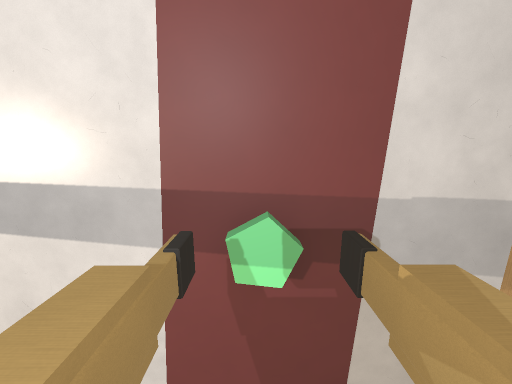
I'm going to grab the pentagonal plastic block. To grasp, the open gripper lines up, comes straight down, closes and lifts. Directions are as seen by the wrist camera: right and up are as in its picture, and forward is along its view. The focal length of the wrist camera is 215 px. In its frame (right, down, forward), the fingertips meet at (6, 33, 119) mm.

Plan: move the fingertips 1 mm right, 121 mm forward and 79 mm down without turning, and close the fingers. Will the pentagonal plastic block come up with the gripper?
No.
